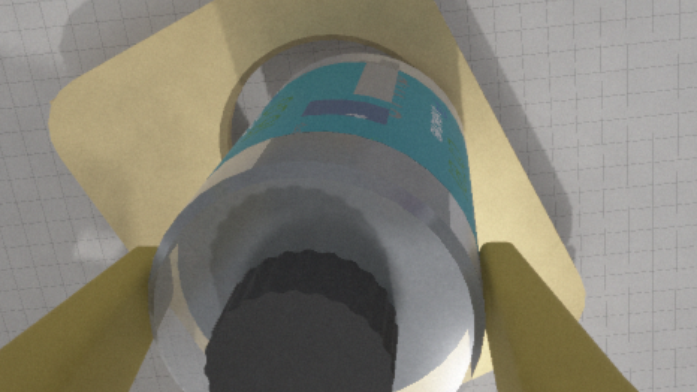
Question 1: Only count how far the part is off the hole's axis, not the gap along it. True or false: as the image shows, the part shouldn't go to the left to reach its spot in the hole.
False
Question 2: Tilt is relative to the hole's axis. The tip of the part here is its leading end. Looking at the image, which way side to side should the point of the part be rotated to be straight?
Left
